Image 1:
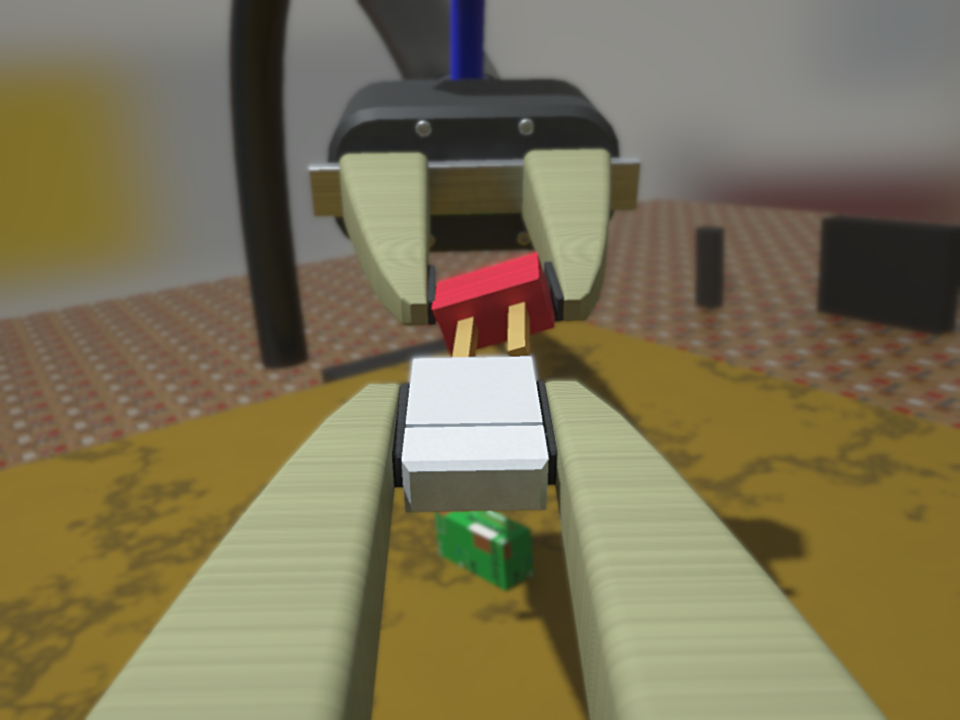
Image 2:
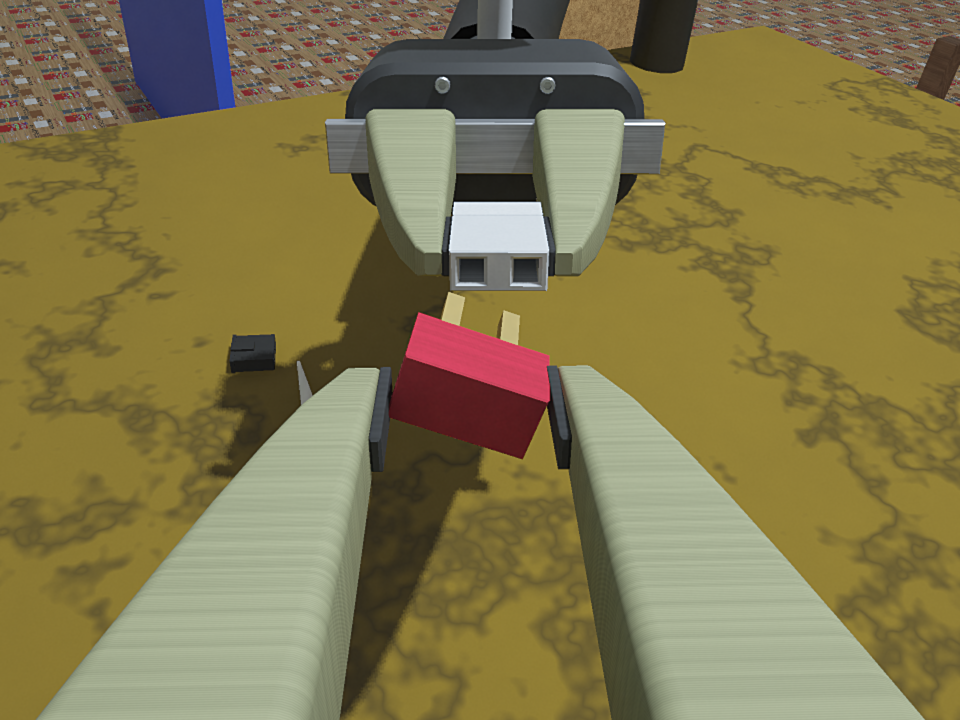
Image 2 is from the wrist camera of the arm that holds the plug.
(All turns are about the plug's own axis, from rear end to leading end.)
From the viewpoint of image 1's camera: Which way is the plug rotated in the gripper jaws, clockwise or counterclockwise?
Counterclockwise
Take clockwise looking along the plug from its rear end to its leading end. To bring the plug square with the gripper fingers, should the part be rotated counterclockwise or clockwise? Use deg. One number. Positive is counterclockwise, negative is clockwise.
18
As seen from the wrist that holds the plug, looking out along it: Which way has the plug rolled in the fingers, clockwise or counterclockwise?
Clockwise
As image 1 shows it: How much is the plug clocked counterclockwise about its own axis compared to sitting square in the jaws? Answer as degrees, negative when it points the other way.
18
